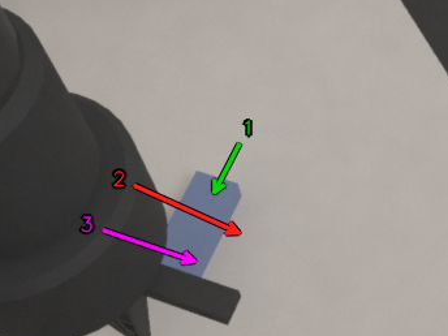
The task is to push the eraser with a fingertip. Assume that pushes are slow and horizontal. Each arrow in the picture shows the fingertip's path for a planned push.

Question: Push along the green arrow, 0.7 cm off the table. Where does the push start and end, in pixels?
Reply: From [239, 144] to [214, 192]

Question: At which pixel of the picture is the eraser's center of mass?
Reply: [194, 230]

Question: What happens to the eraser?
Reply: It slides along with almost no turn.
